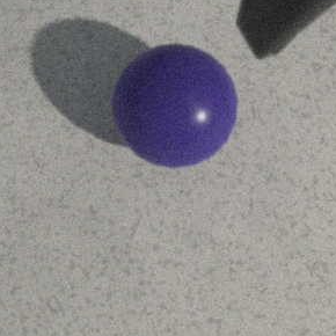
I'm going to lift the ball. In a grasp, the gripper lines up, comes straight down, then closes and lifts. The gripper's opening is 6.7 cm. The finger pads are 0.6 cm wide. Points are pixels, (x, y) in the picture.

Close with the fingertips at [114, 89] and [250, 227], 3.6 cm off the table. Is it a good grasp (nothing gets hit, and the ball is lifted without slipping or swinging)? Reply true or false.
false
